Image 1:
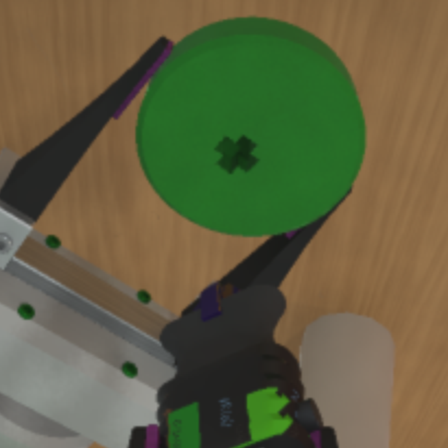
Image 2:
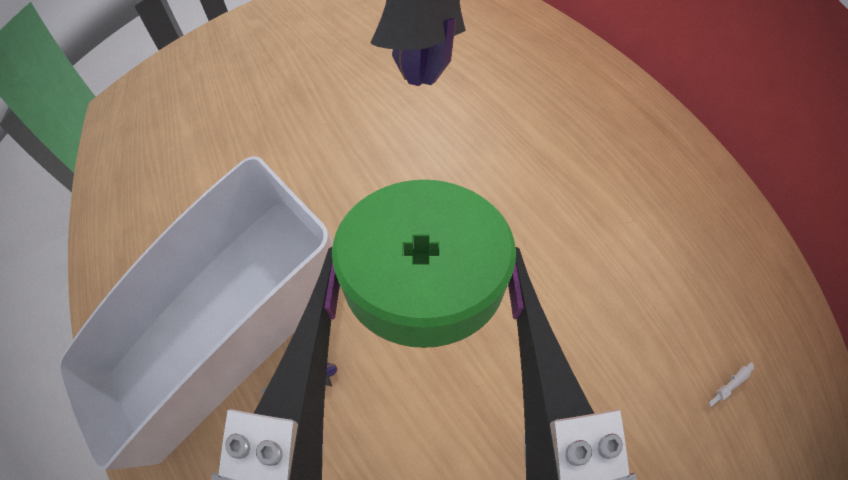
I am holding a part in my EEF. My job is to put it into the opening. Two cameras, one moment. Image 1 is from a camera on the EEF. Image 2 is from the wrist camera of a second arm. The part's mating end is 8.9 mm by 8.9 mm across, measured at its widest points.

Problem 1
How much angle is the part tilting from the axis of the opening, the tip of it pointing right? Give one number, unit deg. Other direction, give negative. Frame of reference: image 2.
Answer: -4
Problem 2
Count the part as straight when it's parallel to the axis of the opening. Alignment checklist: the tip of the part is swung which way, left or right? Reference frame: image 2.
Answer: left
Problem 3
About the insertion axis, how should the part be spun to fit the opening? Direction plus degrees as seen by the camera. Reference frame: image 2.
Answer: CCW 25°
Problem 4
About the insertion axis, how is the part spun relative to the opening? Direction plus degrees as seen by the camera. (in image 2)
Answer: CW 25°
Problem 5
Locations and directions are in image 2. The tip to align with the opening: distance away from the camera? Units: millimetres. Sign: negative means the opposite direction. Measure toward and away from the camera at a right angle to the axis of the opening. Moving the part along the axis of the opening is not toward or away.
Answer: 2.9
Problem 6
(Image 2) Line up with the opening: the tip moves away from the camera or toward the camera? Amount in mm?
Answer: away, 2.9 mm
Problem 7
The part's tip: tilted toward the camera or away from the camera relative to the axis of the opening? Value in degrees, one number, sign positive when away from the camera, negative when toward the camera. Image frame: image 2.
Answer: -4
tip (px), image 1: (219, 292)
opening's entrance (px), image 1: (236, 155)
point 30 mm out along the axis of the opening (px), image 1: (232, 222)
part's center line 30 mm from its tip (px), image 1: (230, 413)
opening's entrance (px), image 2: (420, 249)
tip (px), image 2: (419, 80)
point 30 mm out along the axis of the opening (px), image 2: (419, 162)
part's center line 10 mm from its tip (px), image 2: (424, 23)
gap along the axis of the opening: 49.9 mm
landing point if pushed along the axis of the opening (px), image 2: (421, 257)
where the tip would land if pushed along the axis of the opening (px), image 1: (229, 163)
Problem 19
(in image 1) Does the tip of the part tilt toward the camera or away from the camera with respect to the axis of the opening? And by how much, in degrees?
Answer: away, 1°
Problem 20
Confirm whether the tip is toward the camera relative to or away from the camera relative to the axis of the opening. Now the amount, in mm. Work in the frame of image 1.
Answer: away, 2.5 mm
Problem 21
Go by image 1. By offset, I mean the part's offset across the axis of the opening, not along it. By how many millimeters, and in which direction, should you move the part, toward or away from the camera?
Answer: 2.5 mm toward the camera
